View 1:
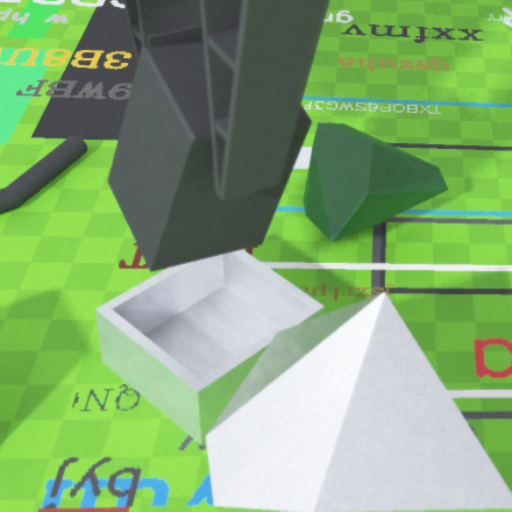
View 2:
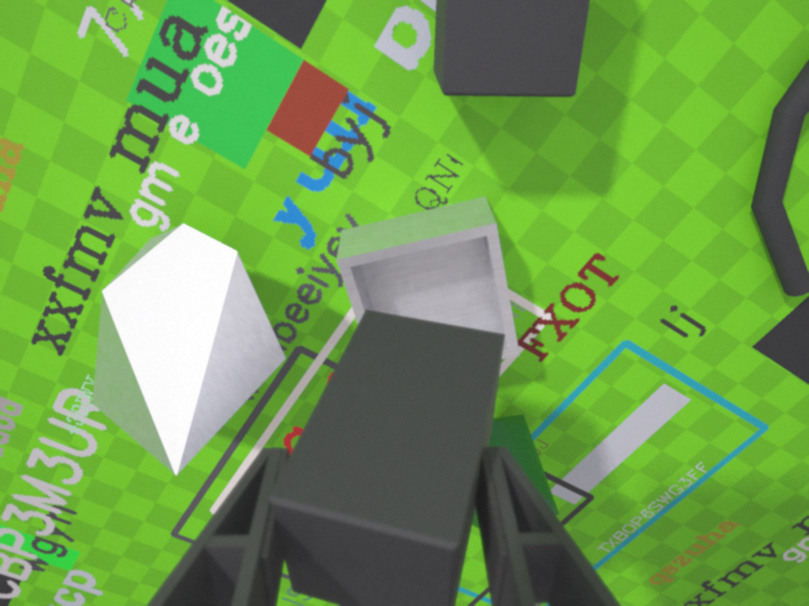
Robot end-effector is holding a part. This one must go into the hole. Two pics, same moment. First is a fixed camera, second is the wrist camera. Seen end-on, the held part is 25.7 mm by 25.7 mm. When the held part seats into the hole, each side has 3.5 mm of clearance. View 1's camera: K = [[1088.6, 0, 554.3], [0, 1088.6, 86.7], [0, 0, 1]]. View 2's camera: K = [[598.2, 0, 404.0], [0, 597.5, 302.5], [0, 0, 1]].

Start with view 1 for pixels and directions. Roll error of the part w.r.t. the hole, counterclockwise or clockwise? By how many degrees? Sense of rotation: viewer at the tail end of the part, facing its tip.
Clockwise, 14.6°
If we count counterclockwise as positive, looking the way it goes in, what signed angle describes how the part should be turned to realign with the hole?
14.6°
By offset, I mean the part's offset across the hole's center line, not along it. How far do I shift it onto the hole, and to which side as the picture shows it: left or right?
5 mm to the right
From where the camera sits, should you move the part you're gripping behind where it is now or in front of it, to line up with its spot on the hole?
Behind
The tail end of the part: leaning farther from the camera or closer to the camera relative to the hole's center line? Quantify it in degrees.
Closer, 12.7°
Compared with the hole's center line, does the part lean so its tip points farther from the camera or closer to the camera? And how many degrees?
Farther, 12.7°
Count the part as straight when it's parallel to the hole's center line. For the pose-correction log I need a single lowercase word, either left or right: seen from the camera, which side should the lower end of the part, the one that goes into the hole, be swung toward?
right
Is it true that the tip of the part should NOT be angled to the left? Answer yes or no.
yes
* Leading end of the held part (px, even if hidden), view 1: (184, 215)
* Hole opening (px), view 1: (211, 307)
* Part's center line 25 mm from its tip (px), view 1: (209, 140)
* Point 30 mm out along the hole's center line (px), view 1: (206, 211)
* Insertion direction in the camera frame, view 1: [-0.12, 0.84, 0.52]
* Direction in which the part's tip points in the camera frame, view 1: [-0.41, 0.70, 0.58]
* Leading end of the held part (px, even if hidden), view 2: (432, 369)
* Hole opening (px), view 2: (432, 310)
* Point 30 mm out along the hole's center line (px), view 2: (442, 385)
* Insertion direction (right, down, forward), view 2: [-0.02, -0.50, 0.87]
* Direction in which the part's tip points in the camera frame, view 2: [0.27, -0.60, 0.75]
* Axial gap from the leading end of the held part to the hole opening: 33 mm
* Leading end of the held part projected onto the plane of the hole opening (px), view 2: (423, 289)
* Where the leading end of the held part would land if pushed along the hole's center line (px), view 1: (192, 322)
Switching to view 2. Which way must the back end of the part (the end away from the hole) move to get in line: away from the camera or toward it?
Toward it
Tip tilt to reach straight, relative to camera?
6.6° away from the camera.
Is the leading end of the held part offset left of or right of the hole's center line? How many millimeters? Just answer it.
Left, 2 mm
